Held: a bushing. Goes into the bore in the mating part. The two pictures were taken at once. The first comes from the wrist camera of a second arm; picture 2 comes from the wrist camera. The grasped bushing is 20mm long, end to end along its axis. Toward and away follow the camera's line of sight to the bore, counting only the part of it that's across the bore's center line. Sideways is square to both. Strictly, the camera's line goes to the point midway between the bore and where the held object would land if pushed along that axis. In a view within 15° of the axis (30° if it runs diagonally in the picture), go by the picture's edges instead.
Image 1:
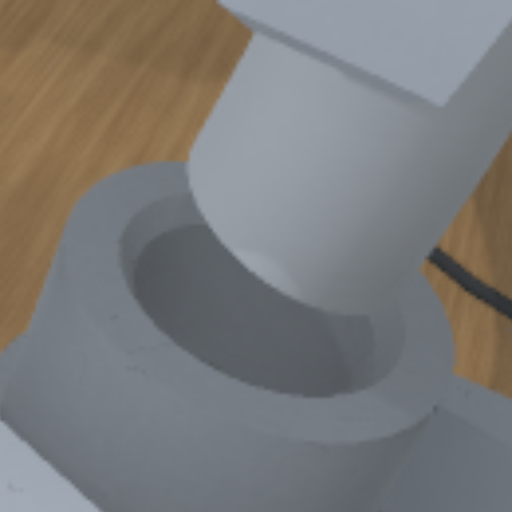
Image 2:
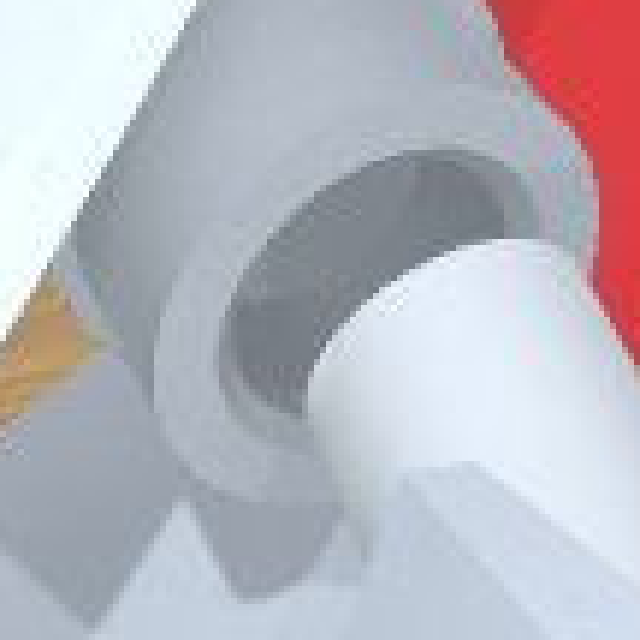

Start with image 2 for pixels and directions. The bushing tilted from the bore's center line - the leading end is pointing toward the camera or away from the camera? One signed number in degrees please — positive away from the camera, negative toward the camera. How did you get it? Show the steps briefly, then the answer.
If it were straight, the bushing would be seen about 49° from end-on
It's seen about 56° from end-on
Its back end leans 56 - 49 = 7° away from the camera, so its leading end points toward the camera
So: -7
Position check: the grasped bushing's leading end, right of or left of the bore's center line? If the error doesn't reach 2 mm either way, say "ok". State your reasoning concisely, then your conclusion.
Leading end at [448, 354], bore at [384, 308]
Gap along the axis ≈ 4.0 mm
Pushed straight in, it lands at [413, 304]
Its miss has a component of 25.3 px right
Scale that way ≈ 20.5 px/mm
Offset = 25.3 / 20.5 = 1.2 mm
So: ok
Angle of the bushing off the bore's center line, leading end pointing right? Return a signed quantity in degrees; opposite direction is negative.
7
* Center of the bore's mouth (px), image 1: [265, 286]
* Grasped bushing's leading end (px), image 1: [300, 214]
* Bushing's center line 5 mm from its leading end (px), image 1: [344, 144]
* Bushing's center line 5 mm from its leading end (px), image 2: [486, 432]
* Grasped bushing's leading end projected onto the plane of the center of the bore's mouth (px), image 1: [274, 273]
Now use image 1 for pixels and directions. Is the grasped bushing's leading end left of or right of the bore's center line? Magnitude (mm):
Right, 0.2 mm
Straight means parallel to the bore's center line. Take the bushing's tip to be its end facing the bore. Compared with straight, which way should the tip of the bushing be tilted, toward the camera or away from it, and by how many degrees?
Toward the camera, 2°
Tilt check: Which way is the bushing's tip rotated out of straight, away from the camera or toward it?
The tip is rotated 2° away from the camera.
